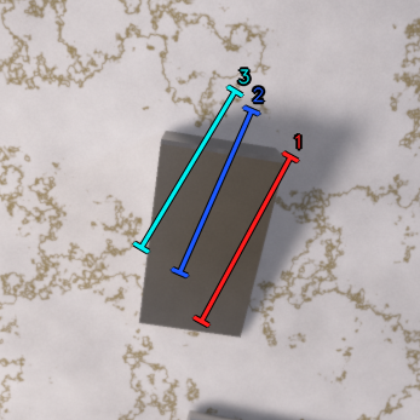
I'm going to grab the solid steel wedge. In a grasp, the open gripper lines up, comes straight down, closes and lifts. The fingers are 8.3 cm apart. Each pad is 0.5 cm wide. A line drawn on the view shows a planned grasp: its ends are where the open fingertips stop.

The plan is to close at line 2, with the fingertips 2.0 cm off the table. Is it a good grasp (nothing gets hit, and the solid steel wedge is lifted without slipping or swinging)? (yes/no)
no
